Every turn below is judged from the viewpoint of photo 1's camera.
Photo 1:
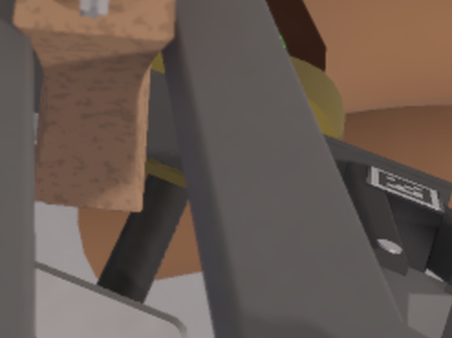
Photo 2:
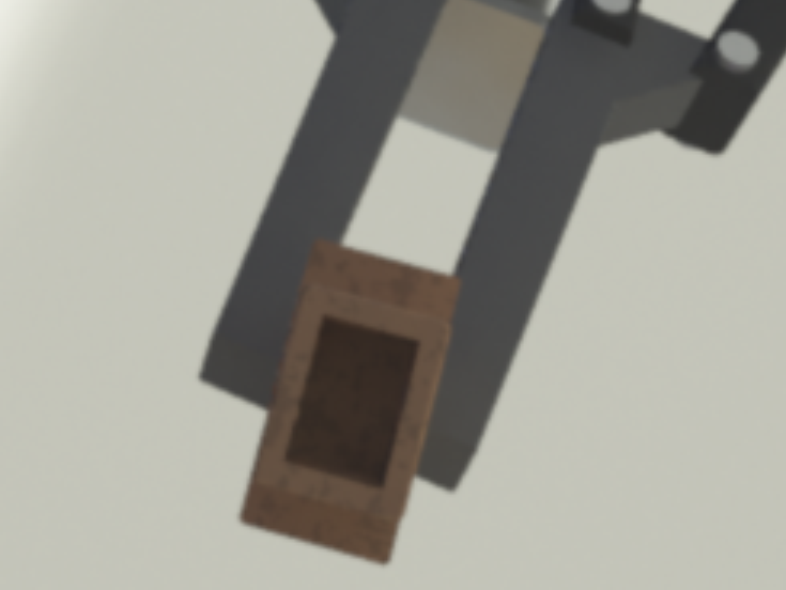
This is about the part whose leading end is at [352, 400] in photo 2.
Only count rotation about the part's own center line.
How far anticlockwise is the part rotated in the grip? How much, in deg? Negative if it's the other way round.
-8

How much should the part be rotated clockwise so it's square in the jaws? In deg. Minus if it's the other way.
-8
